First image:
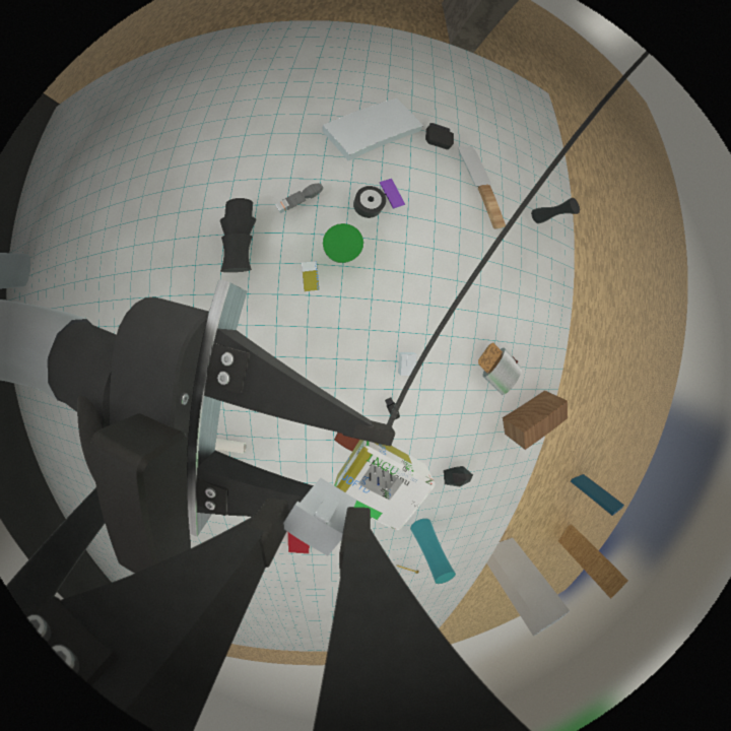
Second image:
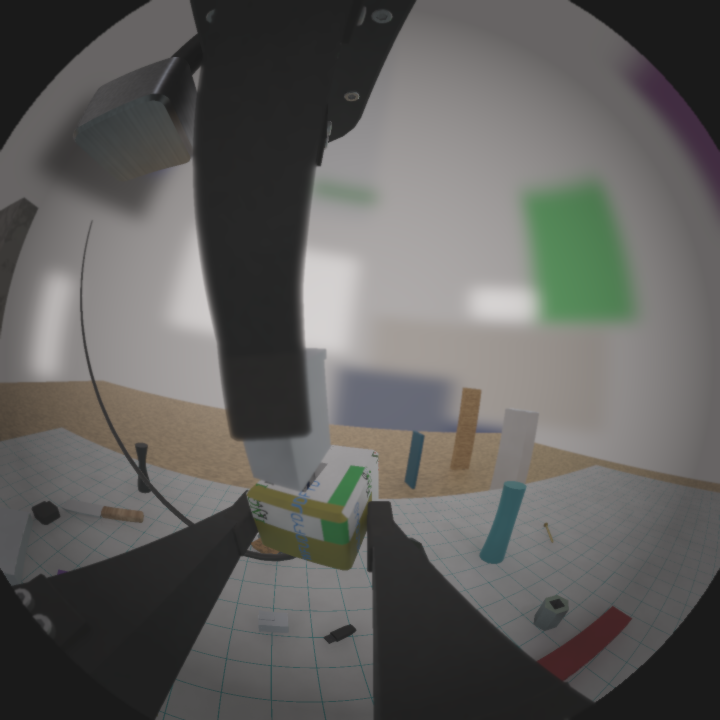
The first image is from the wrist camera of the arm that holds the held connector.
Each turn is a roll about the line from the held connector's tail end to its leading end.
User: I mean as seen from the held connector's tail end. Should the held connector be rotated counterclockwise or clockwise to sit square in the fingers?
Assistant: Counterclockwise
